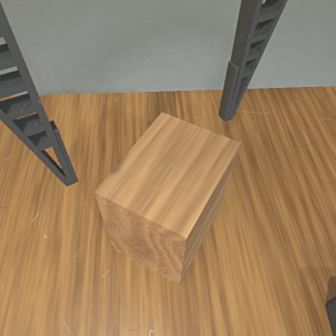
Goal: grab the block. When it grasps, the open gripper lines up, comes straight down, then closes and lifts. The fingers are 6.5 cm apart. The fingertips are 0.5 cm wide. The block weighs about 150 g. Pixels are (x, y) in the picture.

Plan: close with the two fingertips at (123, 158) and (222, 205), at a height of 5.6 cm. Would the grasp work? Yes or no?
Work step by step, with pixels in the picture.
Way in: clear.
The fingers overlap it by 1.3 cm from their tips.
Width at the pads: 5.1 cm
Once gripped, the pads press on it head-on.
Weight: about 150 g
Center of mass: (171, 200), 0.1 cm horizontally from the middle of where it's gripped
The pads can hold that.
Answer: Yes
